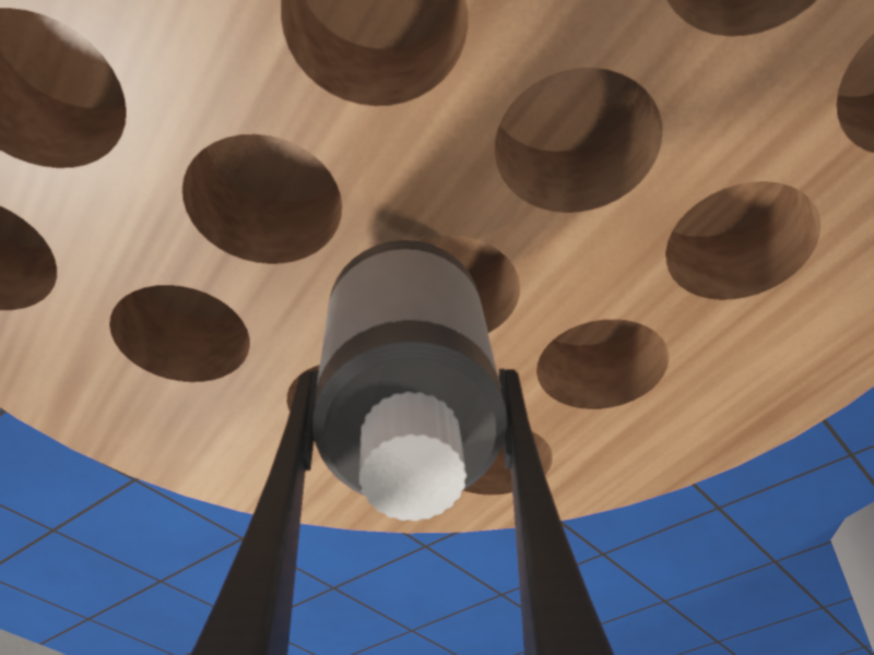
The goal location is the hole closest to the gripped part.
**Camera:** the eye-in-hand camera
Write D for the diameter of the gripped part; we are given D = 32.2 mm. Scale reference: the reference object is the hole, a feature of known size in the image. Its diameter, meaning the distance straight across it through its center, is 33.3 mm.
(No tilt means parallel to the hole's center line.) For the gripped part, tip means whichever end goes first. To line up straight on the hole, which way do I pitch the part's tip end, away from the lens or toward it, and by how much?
Toward the lens, 17°
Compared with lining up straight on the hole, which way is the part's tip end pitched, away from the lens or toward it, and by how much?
Away from the lens, 17°
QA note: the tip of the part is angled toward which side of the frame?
Left
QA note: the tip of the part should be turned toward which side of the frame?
Right
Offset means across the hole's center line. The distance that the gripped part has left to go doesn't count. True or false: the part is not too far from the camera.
True
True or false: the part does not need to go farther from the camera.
False
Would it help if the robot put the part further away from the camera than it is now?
Yes
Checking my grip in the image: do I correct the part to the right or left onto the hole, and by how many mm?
Right, 9.8 mm
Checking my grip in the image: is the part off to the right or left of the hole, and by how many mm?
Left, 9.8 mm
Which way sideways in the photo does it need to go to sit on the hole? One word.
right
